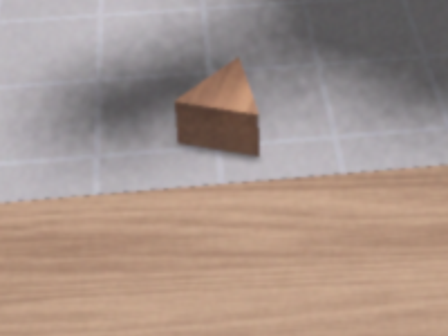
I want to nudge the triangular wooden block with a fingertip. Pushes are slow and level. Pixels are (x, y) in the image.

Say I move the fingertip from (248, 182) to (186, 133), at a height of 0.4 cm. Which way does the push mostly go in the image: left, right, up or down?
left

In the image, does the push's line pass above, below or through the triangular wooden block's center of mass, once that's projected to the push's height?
Below it

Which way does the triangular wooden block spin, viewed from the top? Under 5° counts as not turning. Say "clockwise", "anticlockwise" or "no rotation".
clockwise
